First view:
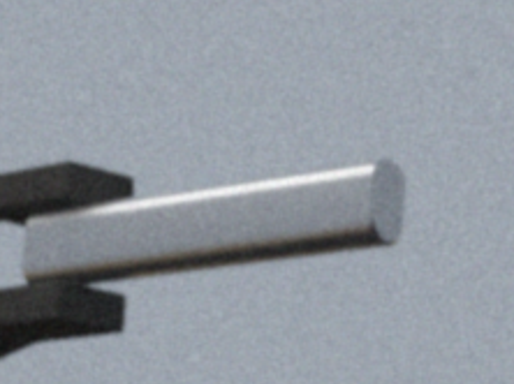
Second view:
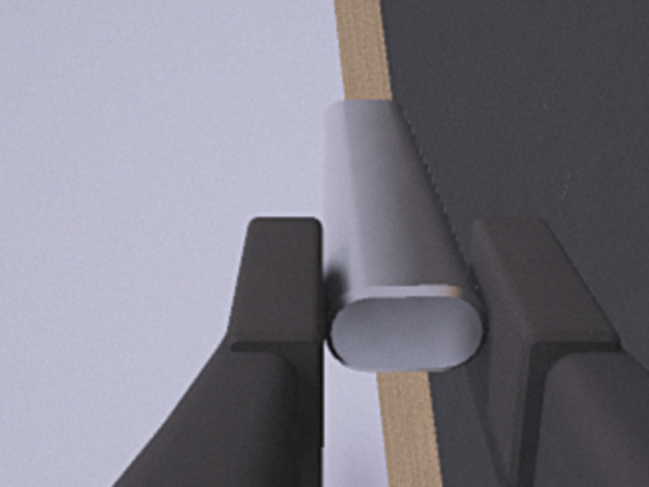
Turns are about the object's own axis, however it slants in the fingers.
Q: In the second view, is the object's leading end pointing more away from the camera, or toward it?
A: Away
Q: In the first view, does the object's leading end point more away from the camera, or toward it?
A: Toward
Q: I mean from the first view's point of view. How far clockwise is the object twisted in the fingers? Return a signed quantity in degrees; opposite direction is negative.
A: 1
